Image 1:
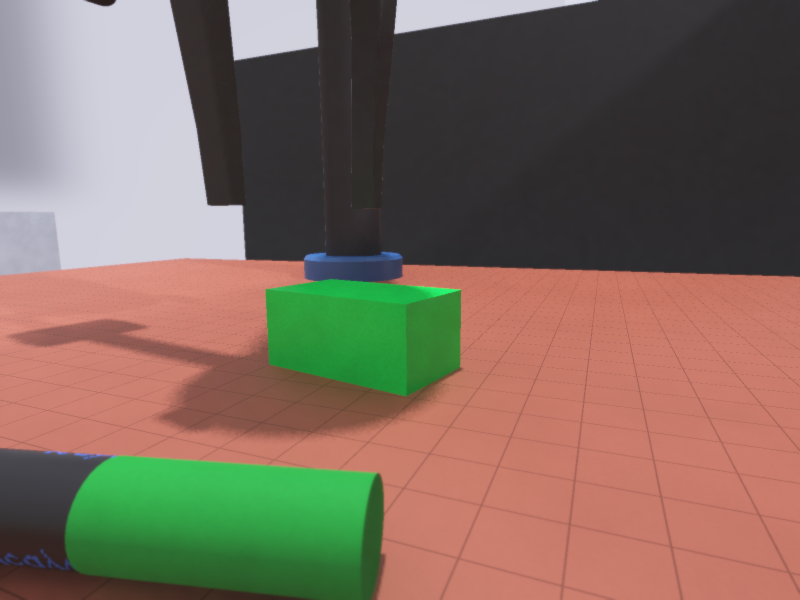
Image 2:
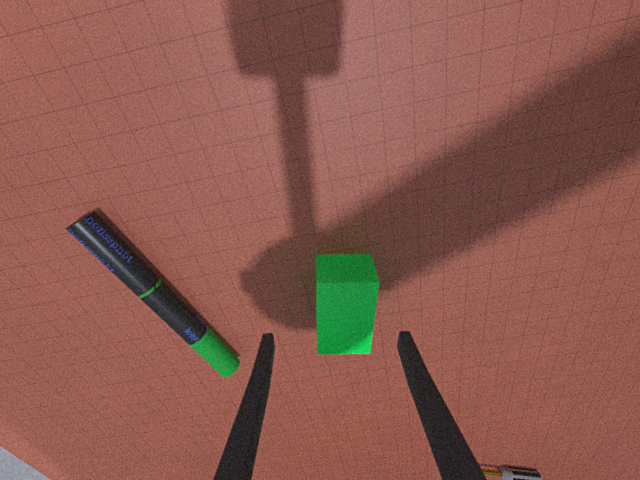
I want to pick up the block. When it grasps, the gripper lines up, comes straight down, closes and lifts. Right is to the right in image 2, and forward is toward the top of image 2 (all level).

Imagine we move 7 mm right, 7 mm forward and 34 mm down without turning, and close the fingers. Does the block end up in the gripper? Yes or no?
Yes

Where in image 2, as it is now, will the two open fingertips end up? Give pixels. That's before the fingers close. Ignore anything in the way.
(292, 284) and (398, 283)

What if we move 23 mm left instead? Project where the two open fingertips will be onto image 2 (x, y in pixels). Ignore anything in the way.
(226, 342) and (350, 340)

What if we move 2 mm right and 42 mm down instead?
(284, 285) and (384, 283)
